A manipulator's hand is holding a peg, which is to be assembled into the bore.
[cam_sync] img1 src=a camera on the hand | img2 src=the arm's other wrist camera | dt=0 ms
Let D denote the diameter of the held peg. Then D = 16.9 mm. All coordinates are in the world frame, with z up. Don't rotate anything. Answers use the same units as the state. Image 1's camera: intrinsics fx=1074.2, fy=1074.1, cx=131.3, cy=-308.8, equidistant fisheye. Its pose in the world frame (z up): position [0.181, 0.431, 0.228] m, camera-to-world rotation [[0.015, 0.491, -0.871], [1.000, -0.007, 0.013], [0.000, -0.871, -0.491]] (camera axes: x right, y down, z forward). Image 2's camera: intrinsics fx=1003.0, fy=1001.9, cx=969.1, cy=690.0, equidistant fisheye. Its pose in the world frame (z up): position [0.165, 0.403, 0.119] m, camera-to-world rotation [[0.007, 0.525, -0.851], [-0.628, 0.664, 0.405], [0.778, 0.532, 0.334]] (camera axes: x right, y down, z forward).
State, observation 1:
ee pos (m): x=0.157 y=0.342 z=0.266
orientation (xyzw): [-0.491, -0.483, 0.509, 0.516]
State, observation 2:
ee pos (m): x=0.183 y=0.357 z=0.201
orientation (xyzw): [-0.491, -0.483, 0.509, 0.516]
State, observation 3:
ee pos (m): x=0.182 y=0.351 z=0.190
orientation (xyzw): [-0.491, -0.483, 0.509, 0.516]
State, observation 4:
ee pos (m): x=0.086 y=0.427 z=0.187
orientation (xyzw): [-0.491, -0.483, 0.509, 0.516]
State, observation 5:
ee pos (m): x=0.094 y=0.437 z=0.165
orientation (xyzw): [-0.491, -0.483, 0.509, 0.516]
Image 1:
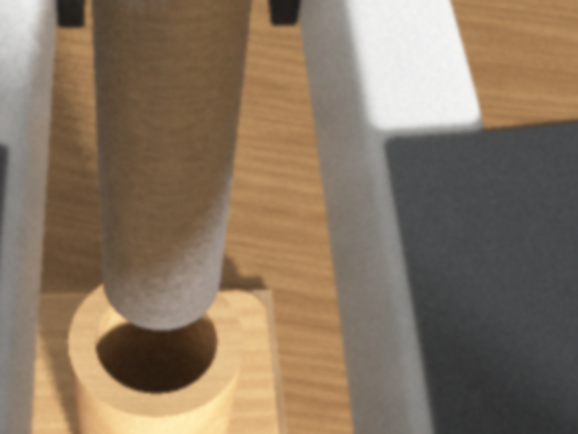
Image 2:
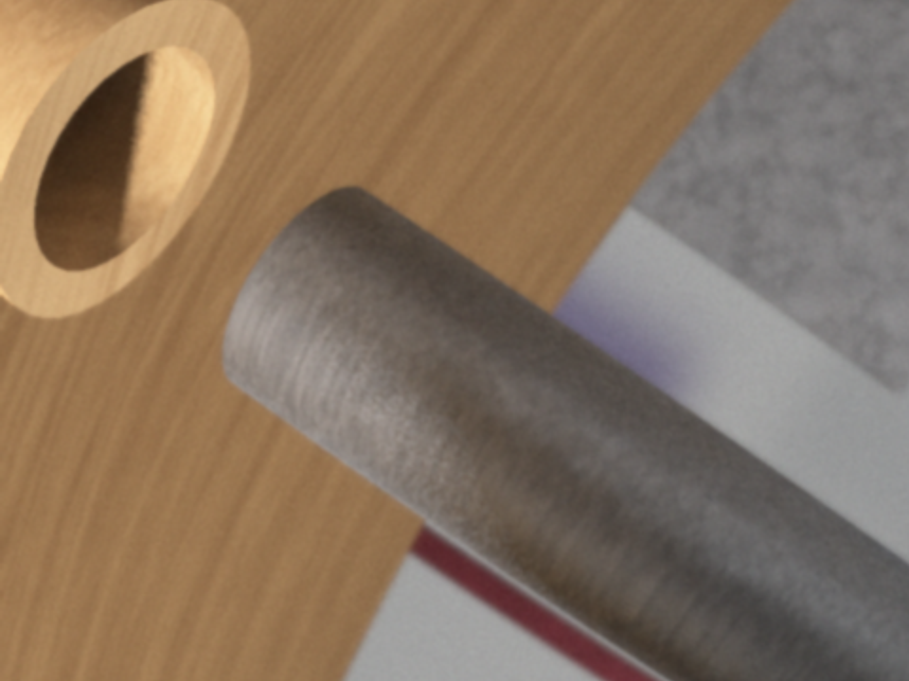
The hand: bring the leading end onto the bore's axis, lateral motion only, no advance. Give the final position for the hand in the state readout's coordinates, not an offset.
x=0.094 y=0.437 z=0.165
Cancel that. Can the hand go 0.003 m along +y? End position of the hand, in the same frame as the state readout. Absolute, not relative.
x=0.094 y=0.440 z=0.165
